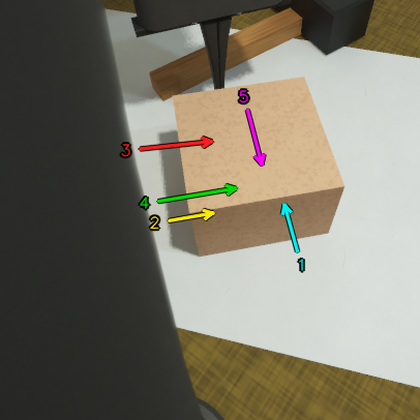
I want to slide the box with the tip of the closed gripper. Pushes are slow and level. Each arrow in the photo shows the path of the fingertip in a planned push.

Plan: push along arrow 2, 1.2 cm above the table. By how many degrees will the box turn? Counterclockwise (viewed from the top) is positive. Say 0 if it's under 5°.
9
